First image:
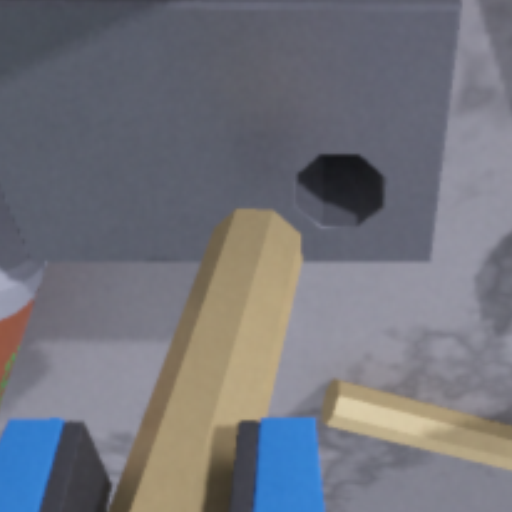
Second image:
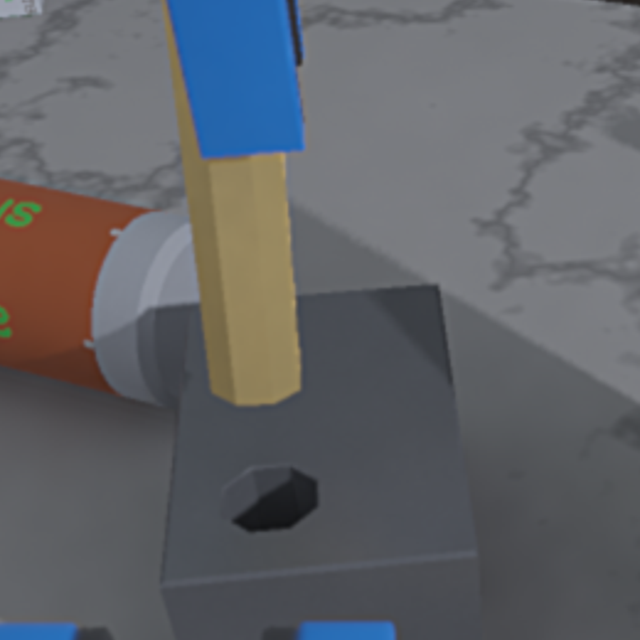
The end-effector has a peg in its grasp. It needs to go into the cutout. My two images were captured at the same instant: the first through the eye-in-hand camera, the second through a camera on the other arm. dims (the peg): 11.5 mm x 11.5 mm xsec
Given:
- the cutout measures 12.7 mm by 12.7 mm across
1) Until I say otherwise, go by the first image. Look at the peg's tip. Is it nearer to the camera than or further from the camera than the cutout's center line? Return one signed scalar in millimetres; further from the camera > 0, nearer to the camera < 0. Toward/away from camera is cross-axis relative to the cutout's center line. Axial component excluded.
1.1
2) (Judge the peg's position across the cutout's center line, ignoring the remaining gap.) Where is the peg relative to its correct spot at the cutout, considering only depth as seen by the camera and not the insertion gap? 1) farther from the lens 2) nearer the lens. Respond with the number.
1
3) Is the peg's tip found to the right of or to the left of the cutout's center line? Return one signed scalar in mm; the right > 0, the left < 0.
-10.9
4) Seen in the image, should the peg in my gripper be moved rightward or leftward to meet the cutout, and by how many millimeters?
Rightward, 10.9 mm
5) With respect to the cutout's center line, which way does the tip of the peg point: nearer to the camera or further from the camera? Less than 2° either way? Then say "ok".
further
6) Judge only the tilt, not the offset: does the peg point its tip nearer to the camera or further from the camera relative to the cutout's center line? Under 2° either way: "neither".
further
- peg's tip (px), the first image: [258, 245]
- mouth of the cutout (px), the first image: [339, 193]
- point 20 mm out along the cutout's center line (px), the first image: [340, 290]
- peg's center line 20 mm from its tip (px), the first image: [227, 349]
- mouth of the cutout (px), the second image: [270, 497]
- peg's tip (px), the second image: [256, 381]
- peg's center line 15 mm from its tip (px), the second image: [246, 279]
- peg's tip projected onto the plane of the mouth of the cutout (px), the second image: [269, 444]
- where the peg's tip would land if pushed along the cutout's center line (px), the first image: [263, 194]
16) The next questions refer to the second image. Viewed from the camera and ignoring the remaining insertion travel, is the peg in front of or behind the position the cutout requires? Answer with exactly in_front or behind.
behind
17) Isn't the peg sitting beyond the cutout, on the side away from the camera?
Yes
